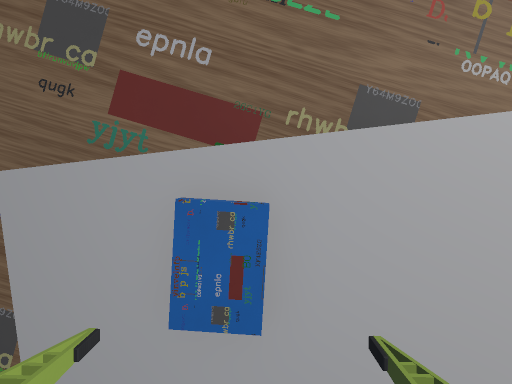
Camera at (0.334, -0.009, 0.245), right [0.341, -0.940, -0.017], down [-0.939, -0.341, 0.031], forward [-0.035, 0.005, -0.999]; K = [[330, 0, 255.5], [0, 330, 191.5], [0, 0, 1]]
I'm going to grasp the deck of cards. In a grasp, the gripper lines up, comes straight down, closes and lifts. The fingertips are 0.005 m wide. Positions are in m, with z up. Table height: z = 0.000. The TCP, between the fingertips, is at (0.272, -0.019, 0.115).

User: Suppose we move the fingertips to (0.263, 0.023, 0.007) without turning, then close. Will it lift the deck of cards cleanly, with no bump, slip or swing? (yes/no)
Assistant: no

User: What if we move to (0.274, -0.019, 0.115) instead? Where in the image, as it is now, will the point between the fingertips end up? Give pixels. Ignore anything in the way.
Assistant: (235, 333)

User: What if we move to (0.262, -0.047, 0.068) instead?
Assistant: (282, 331)
